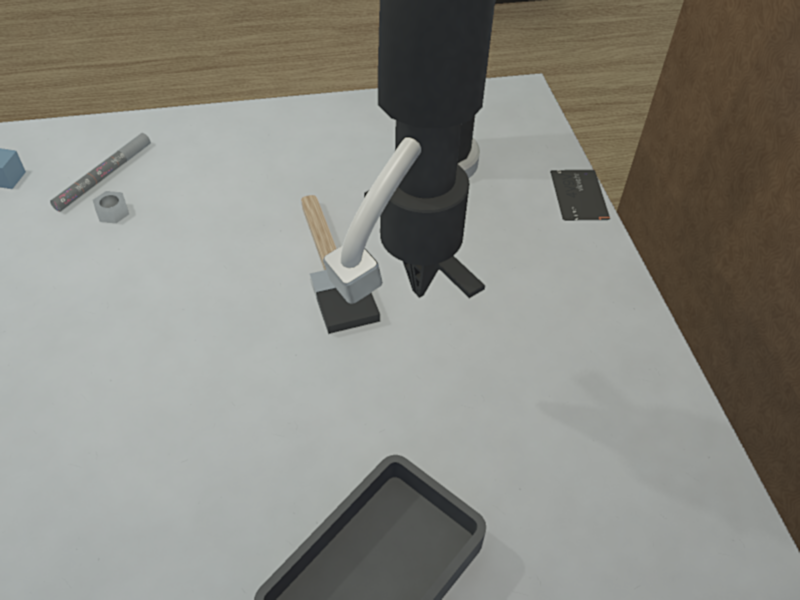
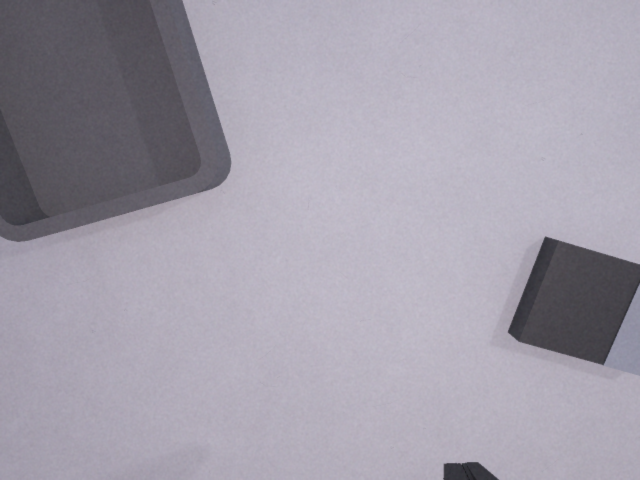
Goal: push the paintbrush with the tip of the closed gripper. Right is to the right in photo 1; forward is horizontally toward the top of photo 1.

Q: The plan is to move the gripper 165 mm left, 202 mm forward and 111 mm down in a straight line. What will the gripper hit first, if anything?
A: The table
